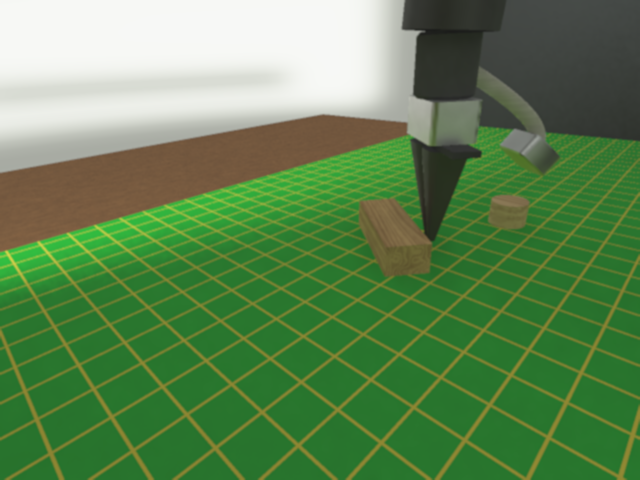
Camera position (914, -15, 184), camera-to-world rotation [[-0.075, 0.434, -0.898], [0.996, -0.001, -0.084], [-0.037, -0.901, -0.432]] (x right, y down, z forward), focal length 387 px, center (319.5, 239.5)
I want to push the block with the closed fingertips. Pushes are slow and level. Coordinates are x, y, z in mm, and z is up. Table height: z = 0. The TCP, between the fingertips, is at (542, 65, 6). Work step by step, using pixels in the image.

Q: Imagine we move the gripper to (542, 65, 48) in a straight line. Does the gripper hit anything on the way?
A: Path of the gripper's tip: (429, 239) to (433, 201)
Height above the table: 6 mm to 48 mm
Nothing is in the way.
Answer: No
